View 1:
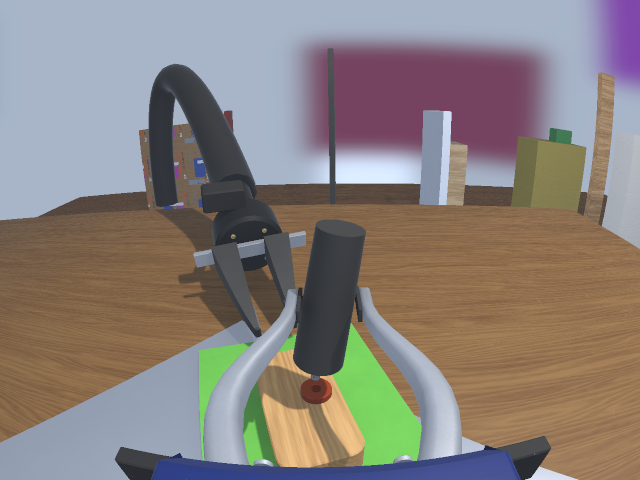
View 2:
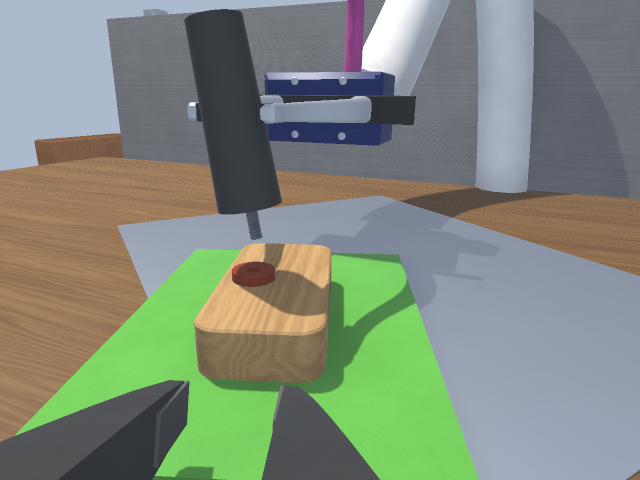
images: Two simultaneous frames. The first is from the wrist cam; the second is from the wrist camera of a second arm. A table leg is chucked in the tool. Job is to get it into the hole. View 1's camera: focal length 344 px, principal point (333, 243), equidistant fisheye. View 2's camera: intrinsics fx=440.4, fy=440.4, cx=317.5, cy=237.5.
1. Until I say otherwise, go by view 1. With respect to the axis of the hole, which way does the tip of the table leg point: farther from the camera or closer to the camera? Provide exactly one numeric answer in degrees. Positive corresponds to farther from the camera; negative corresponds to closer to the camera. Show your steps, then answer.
Tip at (315, 377)
50 mm back along its center line: (326, 311)
If it were straight, that would be at (311, 310)
The difference has a component of 0.1 px farther from the camera
At about 1.0 px/mm, that's 0.1 / 1.0 = 0.1 mm
Its top leans asin(0.1 / 50) = 0° that way
Final answer: 0
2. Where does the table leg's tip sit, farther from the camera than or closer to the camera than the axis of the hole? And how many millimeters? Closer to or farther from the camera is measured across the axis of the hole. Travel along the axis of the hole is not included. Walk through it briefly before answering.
View 1: tip at (315, 377), hole at (316, 387)
View 2: tip at (256, 238), hole at (253, 268)
Let g be the gap along the axis, d the offset away from view 1's camera, and s the offset to the right in view 1
s ≈ -0.1 mm
In view 1 it looks 6.6 mm out along the axis: 0.7 g + 0.72 d = 6.6
In view 2 it looks 14.5 mm out along the axis: 0.93 g - 0.33 d + 0.16 s = 14.5
Solving: g = 14.0 mm, d = -4.5 mm
Final answer: closer, 4.5 mm
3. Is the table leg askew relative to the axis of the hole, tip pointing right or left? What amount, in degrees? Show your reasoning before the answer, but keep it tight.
Tip at (315, 377)
50 mm back along its center line: (326, 311)
If it were straight, that would be at (311, 310)
The difference has a component of 15.5 px right
At about 1.85 px/mm, that's 15.5 / 1.85 = 8.4 mm
Its top leans asin(8.4 / 50) = 10° that way, so its tip points left
Final answer: left, 10°
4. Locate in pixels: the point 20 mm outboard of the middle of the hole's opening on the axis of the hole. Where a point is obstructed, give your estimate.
(314, 365)
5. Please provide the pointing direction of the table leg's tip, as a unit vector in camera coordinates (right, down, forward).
[-0.15, 0.92, 0.35]
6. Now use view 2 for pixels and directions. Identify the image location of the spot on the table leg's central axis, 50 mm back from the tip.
(236, 132)
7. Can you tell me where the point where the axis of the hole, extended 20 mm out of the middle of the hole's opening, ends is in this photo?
(252, 228)
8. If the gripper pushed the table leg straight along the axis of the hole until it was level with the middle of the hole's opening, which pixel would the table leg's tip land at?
(257, 265)
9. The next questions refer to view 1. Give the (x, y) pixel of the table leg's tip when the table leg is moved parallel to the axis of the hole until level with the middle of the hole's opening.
(316, 392)
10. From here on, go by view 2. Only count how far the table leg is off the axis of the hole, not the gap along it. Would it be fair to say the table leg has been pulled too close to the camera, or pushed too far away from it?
pushed
